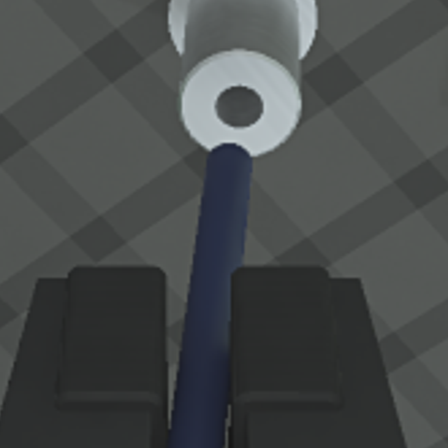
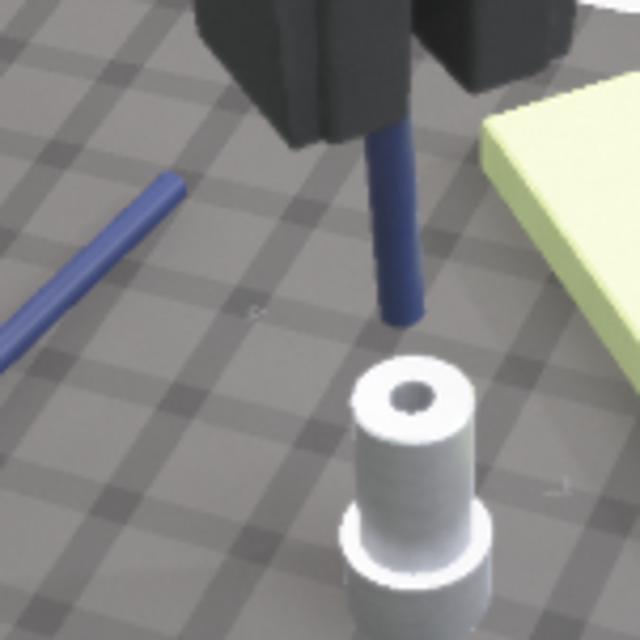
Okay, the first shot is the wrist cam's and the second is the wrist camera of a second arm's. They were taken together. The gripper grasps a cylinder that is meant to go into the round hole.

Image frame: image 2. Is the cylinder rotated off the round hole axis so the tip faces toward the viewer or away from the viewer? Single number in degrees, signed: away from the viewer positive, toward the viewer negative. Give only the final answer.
1

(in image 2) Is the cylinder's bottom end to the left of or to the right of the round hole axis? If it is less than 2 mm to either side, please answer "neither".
neither

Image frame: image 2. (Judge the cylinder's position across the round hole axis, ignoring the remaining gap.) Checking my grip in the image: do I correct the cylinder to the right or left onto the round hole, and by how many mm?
Right, 1 mm

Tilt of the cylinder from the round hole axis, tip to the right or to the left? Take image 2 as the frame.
right

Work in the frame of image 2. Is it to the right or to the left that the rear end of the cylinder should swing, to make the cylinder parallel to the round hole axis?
right
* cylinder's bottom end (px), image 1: [229, 162]
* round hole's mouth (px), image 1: [239, 107]
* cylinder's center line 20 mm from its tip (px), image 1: [216, 272]
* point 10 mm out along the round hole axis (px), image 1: [237, 154]
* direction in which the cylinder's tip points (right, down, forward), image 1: [0.08, -0.56, 0.82]
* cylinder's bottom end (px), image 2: [402, 312]
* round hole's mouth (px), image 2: [411, 397]
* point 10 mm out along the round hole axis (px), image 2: [409, 325]
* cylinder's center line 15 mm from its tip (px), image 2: [392, 194]
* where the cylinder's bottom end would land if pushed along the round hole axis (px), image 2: [404, 398]
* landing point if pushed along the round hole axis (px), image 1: [232, 105]

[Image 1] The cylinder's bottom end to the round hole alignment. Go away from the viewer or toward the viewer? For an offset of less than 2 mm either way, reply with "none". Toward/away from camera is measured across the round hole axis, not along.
none
